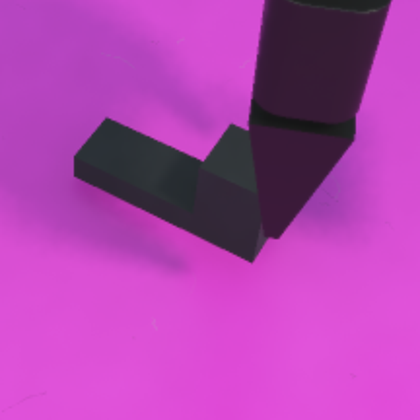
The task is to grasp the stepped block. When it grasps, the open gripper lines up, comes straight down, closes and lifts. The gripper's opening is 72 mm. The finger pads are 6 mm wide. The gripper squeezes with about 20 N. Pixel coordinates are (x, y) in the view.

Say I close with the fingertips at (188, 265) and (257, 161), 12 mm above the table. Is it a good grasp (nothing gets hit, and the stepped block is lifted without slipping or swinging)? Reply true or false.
true
